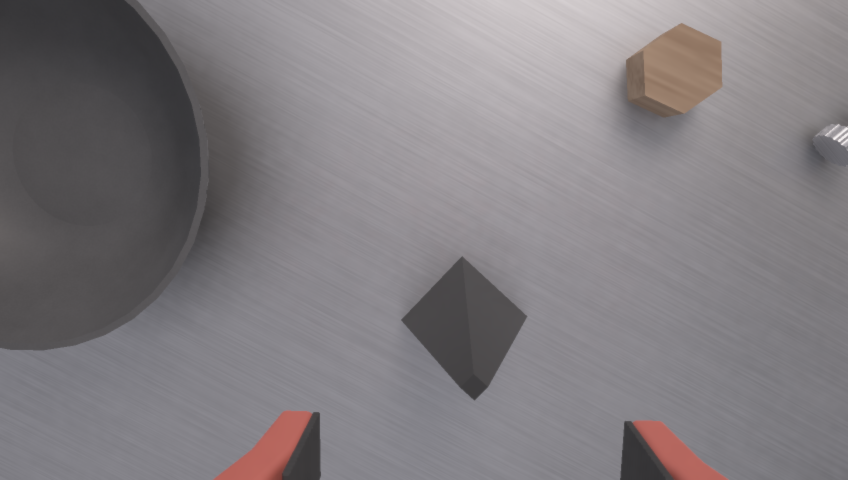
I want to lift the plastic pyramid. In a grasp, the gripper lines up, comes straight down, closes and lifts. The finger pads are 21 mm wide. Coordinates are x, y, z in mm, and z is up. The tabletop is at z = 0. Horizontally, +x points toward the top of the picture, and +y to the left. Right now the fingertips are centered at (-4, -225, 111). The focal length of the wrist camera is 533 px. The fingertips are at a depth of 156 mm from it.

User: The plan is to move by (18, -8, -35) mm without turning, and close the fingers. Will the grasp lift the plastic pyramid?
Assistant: No.

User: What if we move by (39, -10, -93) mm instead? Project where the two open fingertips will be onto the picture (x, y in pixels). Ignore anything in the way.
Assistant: (385, 257) and (580, 261)

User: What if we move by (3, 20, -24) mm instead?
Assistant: (279, 397) and (538, 404)

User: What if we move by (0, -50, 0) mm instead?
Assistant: (489, 447) and (797, 456)

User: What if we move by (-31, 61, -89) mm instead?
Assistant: (235, 405) and (421, 410)

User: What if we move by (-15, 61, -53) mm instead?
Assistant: (201, 407) and (420, 413)

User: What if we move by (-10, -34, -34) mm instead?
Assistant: (436, 422) and (684, 429)
